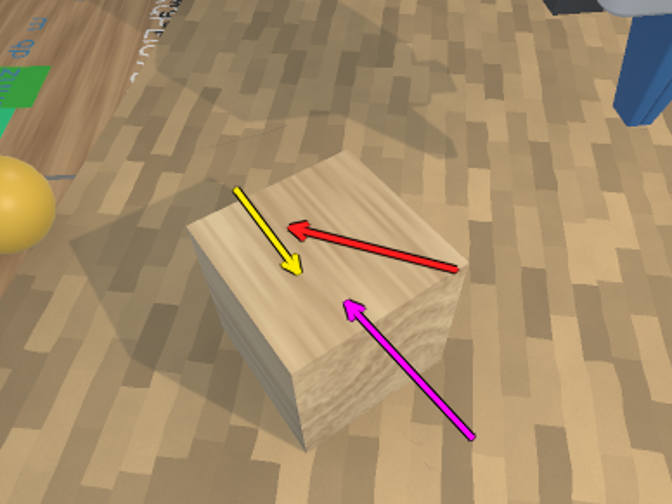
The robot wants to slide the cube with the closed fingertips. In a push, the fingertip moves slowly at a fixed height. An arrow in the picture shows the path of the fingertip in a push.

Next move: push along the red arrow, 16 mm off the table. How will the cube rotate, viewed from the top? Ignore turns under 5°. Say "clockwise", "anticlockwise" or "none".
anticlockwise
